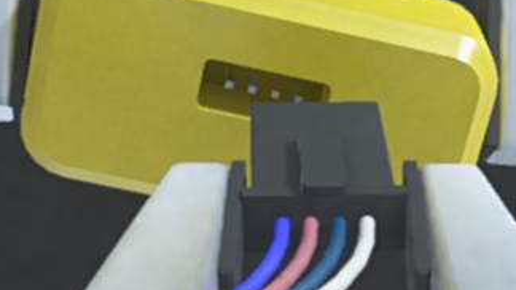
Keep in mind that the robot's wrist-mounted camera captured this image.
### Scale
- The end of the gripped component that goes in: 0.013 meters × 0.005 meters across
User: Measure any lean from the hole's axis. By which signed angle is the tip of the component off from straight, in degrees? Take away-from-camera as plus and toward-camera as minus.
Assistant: -3°

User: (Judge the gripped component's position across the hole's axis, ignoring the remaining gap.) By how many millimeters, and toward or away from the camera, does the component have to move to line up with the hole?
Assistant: 0.7 mm toward the camera.

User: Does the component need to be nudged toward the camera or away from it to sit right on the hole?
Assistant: Toward it

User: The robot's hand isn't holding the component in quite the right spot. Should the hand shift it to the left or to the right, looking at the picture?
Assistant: It should shift it to the left.

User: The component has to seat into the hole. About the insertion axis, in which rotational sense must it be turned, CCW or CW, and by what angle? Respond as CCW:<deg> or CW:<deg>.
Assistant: CW:13

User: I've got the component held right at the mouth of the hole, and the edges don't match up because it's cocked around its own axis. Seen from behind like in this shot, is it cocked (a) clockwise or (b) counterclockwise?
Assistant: b
